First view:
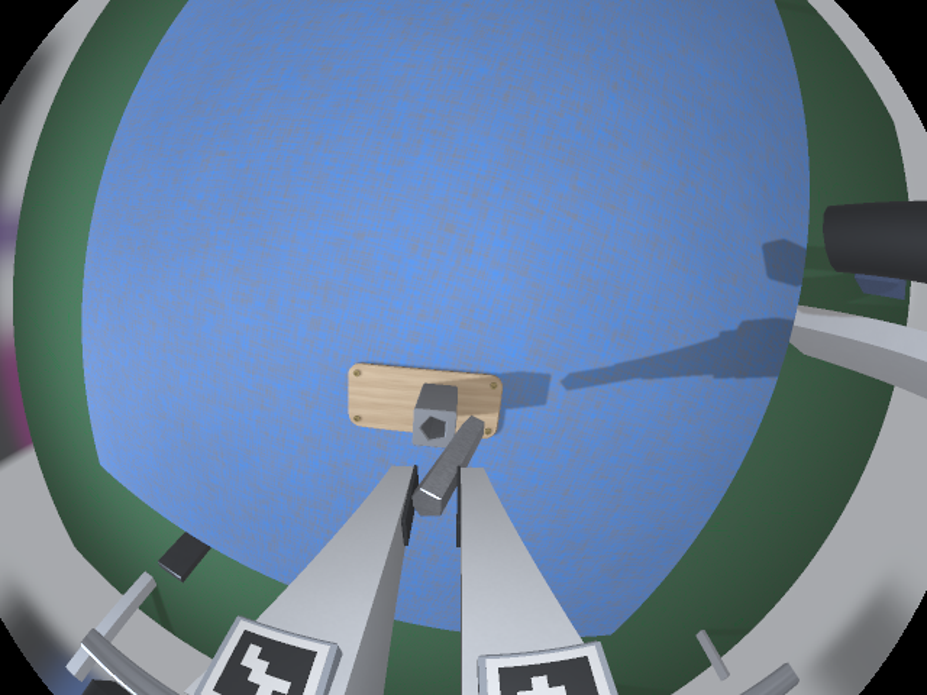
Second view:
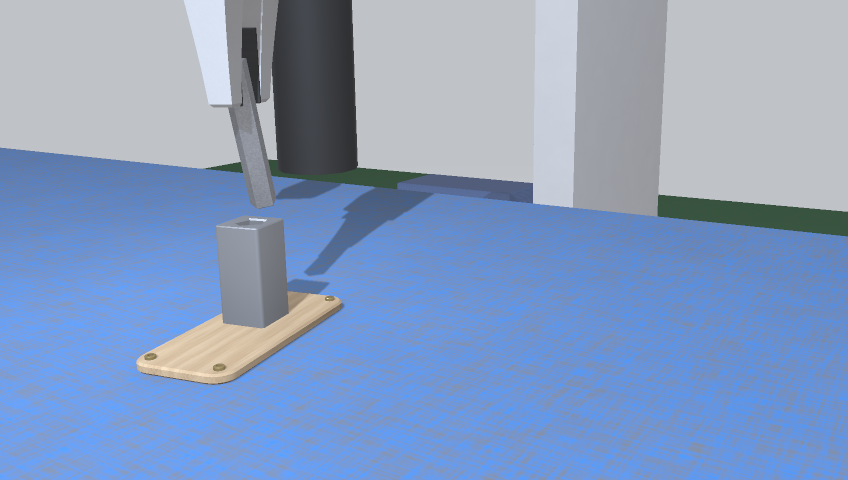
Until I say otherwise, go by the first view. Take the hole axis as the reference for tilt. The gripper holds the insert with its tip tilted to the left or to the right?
The tip is tilted to the right.
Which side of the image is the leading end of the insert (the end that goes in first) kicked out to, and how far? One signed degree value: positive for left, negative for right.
-16°
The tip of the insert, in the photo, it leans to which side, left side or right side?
right
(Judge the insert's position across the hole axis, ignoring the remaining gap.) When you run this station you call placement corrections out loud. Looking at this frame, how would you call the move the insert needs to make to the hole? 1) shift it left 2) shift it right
1
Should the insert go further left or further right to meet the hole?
left
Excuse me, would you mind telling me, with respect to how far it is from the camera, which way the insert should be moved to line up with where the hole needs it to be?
Farther from the camera
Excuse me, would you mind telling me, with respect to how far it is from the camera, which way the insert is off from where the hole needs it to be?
Too near the camera
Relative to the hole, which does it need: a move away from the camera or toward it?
away
